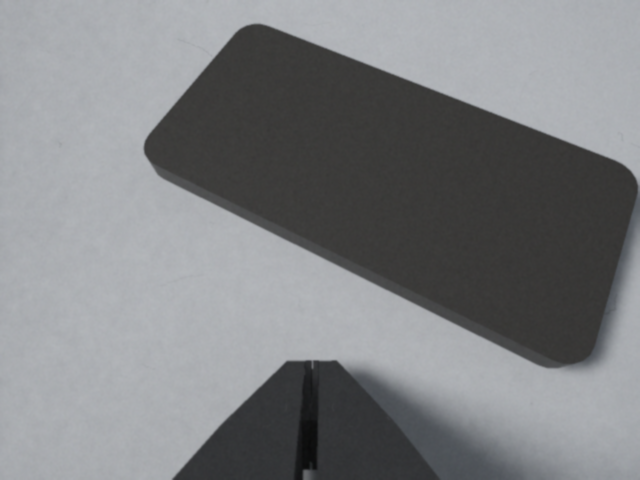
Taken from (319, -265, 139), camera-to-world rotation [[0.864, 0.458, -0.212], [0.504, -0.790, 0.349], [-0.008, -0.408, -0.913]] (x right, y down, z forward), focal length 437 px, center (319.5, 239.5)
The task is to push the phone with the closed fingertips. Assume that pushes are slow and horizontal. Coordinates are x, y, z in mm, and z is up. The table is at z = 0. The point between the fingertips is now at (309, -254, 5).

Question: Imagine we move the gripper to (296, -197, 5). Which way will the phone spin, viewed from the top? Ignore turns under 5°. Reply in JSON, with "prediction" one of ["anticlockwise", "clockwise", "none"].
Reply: {"prediction": "none"}
